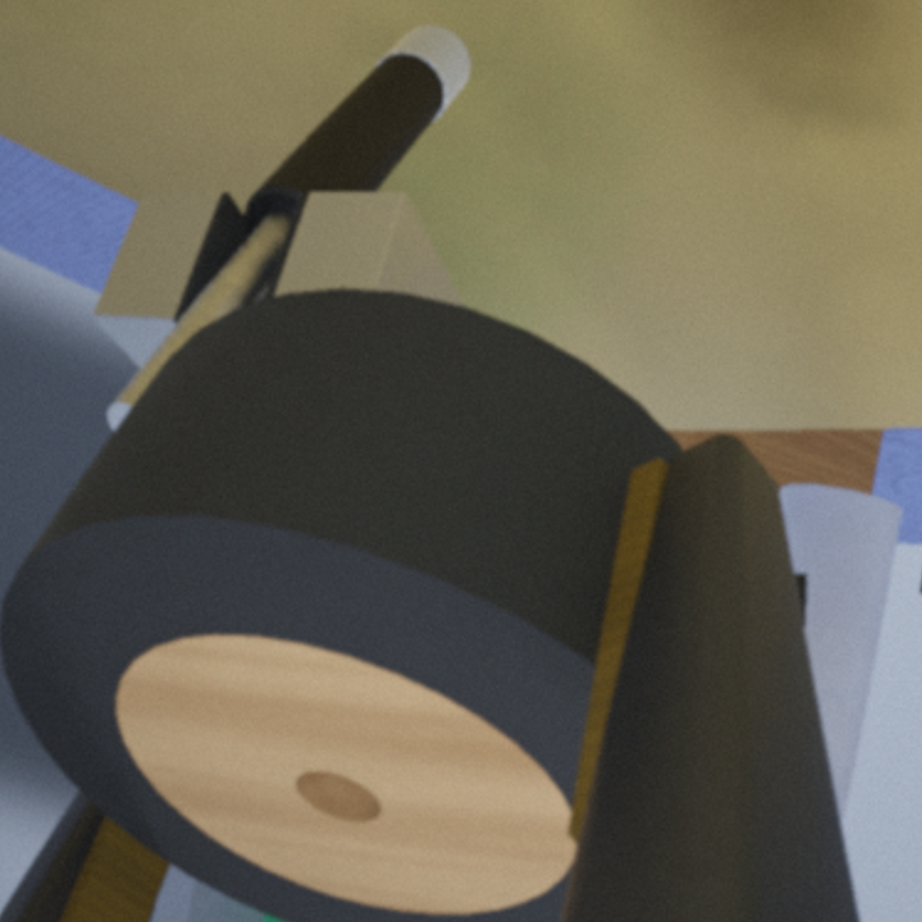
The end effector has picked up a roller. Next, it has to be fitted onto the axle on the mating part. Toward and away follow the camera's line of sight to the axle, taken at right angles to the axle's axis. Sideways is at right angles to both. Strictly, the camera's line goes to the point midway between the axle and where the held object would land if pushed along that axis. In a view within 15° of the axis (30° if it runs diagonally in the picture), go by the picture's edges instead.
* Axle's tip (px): (131, 426)
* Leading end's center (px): (421, 553)
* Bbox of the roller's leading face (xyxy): [139, 284, 734, 742]
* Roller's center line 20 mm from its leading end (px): (342, 783)
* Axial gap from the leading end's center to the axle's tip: 4.9 mm
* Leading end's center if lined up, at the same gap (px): (102, 466)
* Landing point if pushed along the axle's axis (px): (441, 506)
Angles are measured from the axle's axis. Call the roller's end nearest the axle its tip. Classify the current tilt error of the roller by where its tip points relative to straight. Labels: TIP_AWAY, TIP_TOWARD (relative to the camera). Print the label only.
TIP_AWAY
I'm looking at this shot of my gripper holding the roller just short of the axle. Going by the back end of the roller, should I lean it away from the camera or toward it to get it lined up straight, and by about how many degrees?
Away from the camera, 4°
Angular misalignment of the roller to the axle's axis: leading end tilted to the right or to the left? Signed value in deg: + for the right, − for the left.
-1
